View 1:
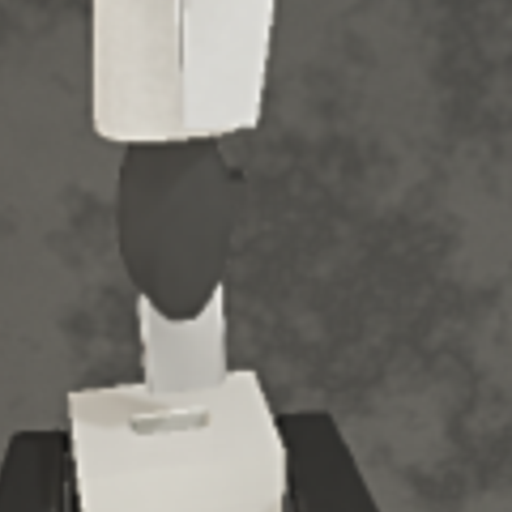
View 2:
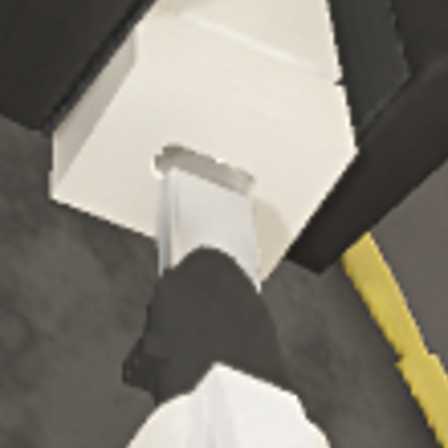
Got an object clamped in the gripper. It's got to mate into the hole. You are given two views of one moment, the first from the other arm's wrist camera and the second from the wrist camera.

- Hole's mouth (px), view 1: (170, 421)
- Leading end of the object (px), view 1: (185, 384)
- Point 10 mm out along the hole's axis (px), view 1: (164, 324)
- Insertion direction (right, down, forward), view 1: [0.04, 0.88, 0.48]
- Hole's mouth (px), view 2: (203, 175)
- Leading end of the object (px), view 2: (204, 194)
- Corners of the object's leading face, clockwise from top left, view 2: (169, 165), (256, 200), (239, 223), (152, 189)
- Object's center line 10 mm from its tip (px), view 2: (211, 297)
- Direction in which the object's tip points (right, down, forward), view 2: [-0.06, -0.49, 0.87]
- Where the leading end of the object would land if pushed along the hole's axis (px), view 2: (201, 148)
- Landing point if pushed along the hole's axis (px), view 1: (188, 432)
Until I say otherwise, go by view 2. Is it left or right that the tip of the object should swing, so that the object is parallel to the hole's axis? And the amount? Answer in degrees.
0°
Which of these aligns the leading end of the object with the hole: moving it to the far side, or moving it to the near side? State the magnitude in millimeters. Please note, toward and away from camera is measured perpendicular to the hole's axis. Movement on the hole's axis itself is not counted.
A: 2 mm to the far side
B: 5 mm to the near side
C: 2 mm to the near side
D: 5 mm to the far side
A
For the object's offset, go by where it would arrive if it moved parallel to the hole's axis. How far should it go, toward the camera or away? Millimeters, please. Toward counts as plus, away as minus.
-2 mm
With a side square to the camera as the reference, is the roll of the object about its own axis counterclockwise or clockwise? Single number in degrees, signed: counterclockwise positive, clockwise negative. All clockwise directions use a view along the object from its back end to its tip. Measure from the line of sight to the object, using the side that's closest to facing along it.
-32
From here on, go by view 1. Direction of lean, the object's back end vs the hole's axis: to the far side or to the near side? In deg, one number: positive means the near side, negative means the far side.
-1
